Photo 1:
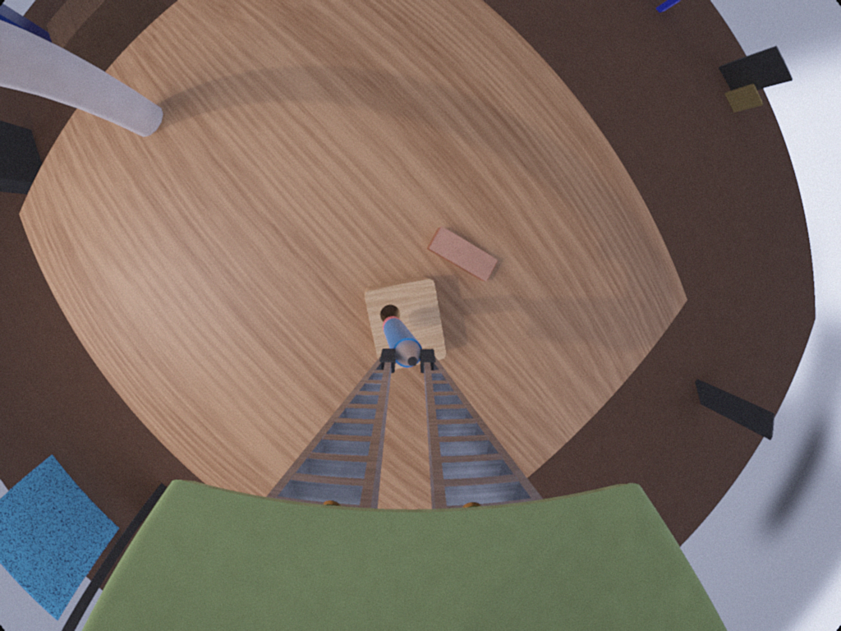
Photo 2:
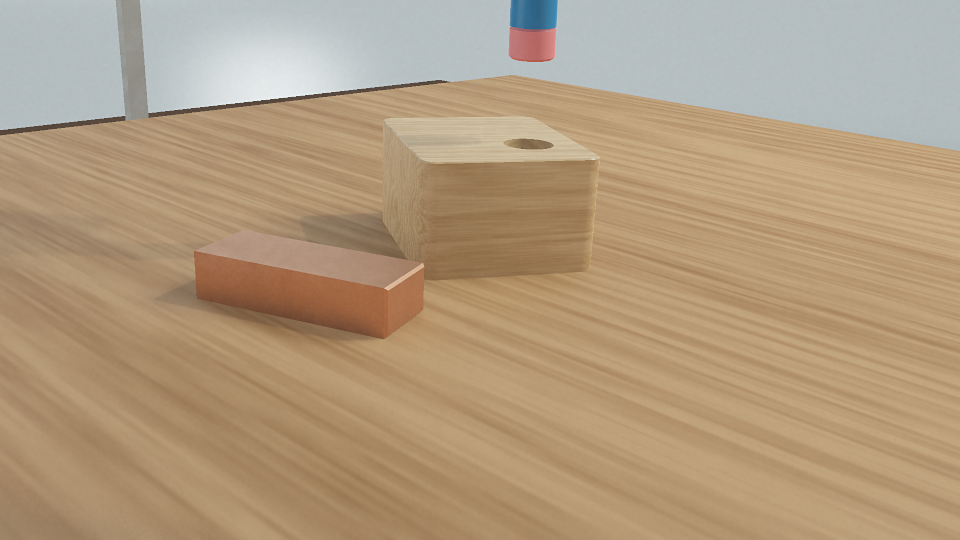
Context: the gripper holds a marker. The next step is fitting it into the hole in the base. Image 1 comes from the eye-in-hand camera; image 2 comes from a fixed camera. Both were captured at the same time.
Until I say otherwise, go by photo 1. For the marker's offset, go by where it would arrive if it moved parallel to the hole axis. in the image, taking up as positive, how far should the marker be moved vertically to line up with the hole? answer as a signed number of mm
+4.8 mm

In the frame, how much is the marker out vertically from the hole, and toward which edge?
4.8 mm, toward the bottom edge

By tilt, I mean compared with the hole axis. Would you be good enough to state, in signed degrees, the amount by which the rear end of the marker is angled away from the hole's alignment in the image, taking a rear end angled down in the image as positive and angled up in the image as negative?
-3°

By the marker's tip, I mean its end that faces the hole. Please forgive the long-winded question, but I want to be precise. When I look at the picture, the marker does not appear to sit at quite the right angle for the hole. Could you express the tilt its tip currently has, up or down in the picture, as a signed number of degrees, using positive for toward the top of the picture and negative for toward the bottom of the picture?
-3°

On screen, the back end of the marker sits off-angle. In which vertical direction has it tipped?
Up
